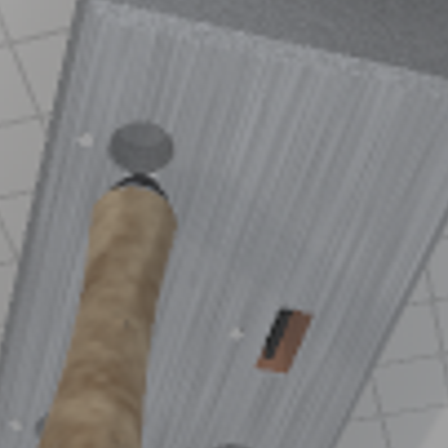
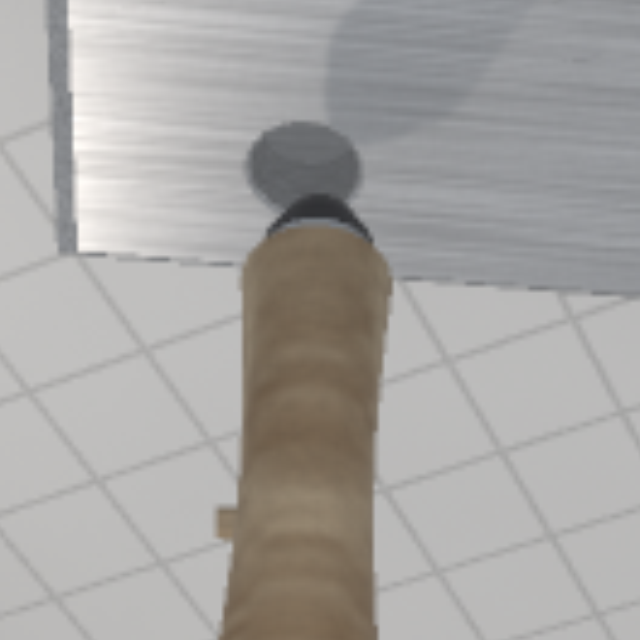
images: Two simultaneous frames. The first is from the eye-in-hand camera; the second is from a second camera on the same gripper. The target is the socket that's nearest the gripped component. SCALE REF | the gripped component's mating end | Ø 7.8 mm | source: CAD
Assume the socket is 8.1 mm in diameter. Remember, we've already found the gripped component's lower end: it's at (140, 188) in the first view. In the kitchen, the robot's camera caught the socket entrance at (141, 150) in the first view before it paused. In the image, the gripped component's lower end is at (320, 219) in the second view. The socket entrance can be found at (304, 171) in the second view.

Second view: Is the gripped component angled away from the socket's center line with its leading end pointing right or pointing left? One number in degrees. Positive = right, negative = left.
-1

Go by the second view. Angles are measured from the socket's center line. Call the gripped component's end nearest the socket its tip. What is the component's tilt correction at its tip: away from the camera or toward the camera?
The tip needs 4° away from the camera.

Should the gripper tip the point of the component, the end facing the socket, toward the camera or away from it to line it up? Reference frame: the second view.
Away from it

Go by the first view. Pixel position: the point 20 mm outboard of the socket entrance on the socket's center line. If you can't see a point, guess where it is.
(135, 250)

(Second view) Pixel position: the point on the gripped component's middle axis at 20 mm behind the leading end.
(309, 420)

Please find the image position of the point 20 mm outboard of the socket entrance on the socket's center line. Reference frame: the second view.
(288, 345)

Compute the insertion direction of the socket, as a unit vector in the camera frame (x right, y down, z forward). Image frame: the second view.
[-0.01, -0.71, 0.71]

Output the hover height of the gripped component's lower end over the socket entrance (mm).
6

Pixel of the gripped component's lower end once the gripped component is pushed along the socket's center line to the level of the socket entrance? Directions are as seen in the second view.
(324, 169)

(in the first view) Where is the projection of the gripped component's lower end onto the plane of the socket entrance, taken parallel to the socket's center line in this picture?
(141, 159)
